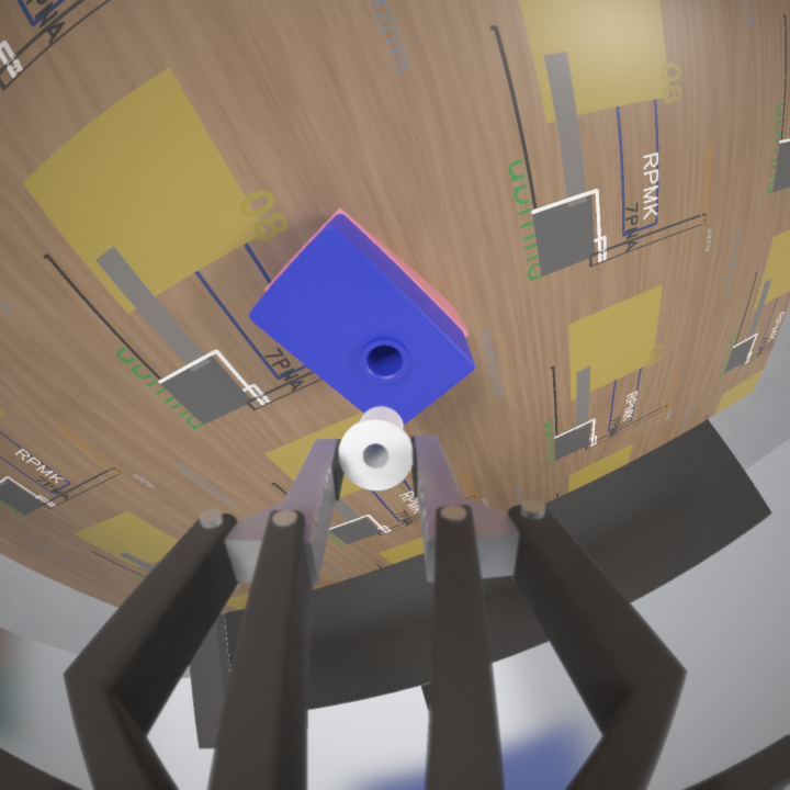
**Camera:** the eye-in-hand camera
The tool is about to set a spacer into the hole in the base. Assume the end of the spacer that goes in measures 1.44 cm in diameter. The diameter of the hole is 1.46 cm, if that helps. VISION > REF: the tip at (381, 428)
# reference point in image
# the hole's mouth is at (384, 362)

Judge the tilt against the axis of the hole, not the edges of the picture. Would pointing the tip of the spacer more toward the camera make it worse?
No

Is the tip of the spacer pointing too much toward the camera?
No

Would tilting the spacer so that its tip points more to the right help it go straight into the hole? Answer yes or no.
no

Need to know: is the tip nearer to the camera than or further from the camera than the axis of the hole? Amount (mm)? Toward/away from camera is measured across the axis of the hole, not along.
nearer, 0.7 mm
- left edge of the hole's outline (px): (366, 361)
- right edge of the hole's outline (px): (402, 362)
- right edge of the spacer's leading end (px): (403, 429)
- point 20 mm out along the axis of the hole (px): (383, 387)
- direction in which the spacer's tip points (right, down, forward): [0.02, -0.18, 0.98]
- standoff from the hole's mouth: 46.6 mm
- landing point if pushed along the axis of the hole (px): (383, 360)
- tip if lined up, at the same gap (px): (382, 430)
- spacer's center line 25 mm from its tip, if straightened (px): (379, 482)
